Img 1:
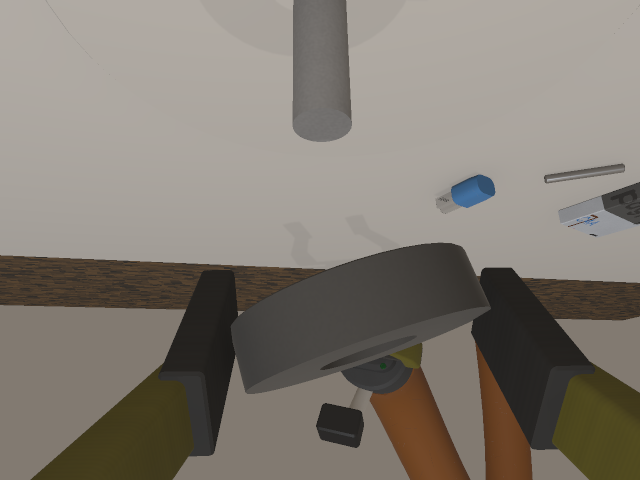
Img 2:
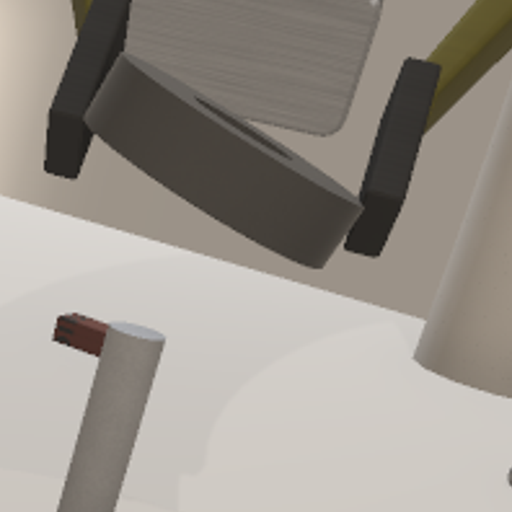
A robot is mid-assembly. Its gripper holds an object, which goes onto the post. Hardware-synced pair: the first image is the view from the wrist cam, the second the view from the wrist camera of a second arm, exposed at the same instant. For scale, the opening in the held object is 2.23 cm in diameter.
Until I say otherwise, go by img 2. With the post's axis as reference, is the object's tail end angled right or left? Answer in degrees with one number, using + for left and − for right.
-17

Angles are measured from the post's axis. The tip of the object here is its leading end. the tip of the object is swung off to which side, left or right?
left

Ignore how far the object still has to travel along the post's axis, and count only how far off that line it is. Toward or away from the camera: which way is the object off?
Toward the camera

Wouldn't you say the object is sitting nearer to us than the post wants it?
Yes
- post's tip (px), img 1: (322, 125)
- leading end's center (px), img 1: (348, 295)
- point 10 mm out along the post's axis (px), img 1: (323, 167)
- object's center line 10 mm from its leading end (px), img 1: (363, 338)
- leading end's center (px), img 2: (202, 192)
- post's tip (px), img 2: (137, 330)
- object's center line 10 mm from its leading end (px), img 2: (233, 144)
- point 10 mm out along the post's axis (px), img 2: (150, 285)
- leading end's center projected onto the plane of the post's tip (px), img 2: (154, 354)
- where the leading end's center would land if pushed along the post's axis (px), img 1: (343, 168)

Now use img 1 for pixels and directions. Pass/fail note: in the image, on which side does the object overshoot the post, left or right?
Right

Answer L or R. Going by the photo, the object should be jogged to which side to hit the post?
L

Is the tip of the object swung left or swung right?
It's swung left.

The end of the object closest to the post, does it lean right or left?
It leans left.
